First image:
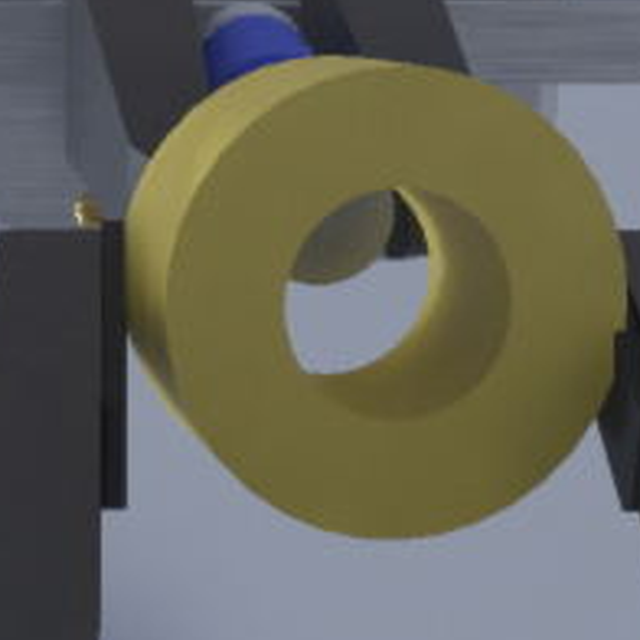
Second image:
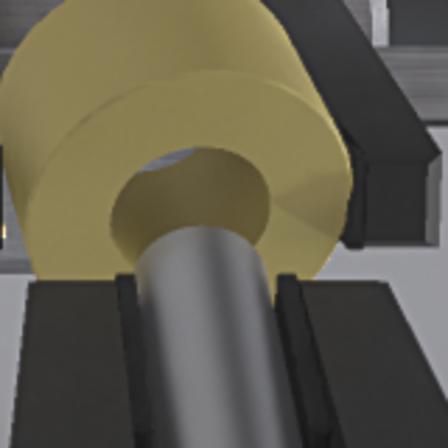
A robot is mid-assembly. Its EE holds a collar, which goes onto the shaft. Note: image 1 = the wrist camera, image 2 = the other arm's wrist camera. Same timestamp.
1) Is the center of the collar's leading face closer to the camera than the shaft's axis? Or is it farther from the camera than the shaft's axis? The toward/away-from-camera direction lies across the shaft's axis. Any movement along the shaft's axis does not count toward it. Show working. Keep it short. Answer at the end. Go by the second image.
Leading end at (190, 216), shaft at (198, 284)
Gap along the axis ≈ 13.4 mm
Pushed straight on, it lands at (203, 299)
Its miss has a component of 15.9 px farther from the camera
Scale that way ≈ 10.4 px/mm
Offset = 15.9 / 10.4 = 1.5 mm
So: farther
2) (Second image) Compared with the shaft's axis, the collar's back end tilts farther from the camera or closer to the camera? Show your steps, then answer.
Leading end at (190, 216)
10 mm back along its center line: (165, 153)
If it were straight, that would be at (182, 160)
The difference has a component of 10.5 px closer to the camera
At about 9.65 px/mm, that's 10.5 / 9.65 = 1.1 mm
Its back end leans asin(1.1 / 10) = 6° that way, so its leading end points farther from the camera
So: closer
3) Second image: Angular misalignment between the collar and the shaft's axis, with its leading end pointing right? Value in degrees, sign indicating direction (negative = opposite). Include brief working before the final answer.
Leading end at (190, 216)
10 mm back along its center line: (165, 153)
If it were straight, that would be at (182, 160)
The difference has a component of 15.2 px left
At about 11.09 px/mm, that's 15.2 / 11.09 = 1.4 mm
Its back end leans asin(1.4 / 10) = 8° that way, so its leading end points right
So: 8
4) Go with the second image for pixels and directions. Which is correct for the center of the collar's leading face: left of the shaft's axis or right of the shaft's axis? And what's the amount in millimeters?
right, 0.2 mm
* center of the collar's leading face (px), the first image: (328, 269)
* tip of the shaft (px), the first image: (319, 212)
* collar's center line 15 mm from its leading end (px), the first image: (387, 298)
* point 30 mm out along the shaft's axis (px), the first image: (360, 301)
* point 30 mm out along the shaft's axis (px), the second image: (172, 112)
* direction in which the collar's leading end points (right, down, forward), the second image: [0.15, 0.57, -0.81]
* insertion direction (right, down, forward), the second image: [0.00, 0.50, -0.86]
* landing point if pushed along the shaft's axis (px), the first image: (312, 231)
